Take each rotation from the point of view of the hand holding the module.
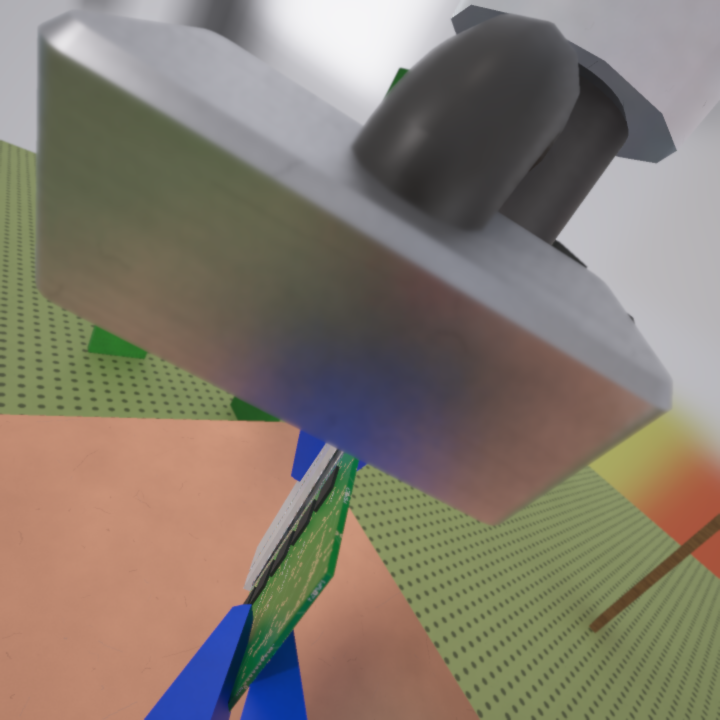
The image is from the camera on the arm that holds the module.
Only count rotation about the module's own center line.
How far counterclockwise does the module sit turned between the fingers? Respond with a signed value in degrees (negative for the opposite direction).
-31
